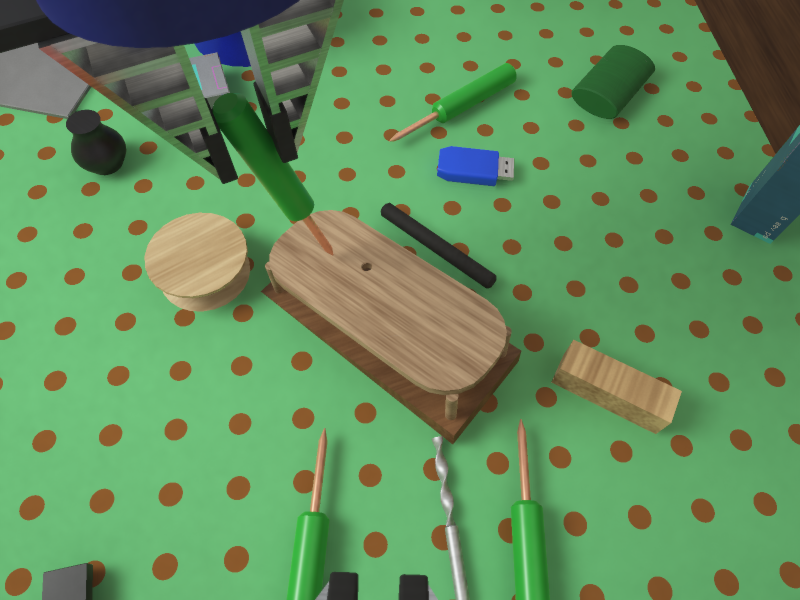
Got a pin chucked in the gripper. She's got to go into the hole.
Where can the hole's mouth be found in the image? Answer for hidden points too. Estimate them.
(366, 266)
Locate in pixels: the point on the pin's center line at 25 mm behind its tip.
(311, 224)
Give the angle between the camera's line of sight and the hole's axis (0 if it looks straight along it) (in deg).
36.1
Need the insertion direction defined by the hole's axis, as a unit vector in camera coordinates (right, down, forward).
[0.04, 0.54, 0.84]
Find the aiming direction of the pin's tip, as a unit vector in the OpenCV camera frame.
[0.27, 0.45, 0.85]
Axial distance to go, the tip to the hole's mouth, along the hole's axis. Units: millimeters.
2 mm
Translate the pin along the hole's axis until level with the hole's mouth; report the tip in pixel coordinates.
(333, 258)
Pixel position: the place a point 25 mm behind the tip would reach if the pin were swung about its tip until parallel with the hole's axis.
(324, 219)
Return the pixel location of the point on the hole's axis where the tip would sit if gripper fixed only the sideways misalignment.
(366, 263)
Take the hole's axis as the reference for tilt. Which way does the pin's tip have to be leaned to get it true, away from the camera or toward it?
Toward
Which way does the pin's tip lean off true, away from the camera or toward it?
Away
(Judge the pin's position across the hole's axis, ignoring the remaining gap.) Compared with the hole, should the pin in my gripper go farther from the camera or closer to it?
It should go closer to the camera.
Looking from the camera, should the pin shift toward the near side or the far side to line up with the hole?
Near side
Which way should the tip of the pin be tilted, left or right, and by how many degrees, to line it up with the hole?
Left, 13.8 degrees
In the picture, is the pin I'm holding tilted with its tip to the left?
No
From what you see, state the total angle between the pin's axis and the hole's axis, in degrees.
13.9
